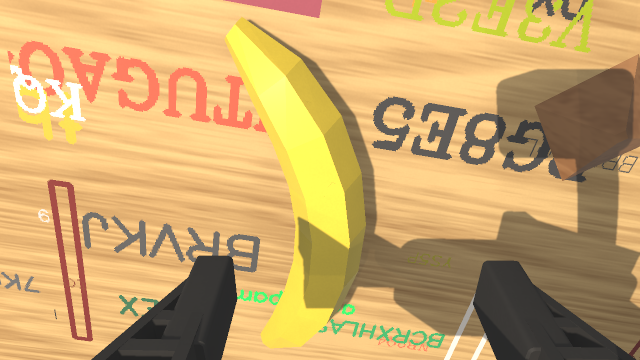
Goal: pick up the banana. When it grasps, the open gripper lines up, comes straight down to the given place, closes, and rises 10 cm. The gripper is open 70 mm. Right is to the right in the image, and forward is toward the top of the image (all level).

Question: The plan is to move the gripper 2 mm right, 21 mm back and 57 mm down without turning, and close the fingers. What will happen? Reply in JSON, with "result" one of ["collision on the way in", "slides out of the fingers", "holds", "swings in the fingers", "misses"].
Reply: {"result": "holds"}

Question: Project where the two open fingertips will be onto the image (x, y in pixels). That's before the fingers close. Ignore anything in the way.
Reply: [270, 227] and [430, 230]
